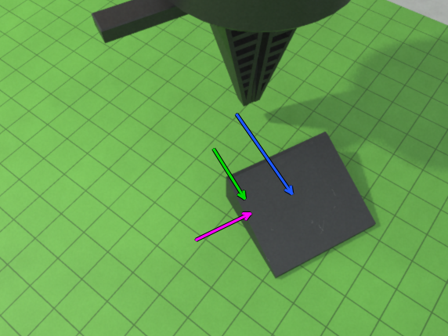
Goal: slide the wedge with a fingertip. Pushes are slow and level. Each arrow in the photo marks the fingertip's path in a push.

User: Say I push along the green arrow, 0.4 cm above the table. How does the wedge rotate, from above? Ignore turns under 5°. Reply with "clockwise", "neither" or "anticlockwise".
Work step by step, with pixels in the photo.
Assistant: The push goes from (213, 149) to (244, 198).
In the photo, it goes mostly down.
The center of mass is at (293, 194).
The push's line passes left of the center of mass.
Pushing down, left of the center of mass, turns it counterclockwise.
Answer: anticlockwise
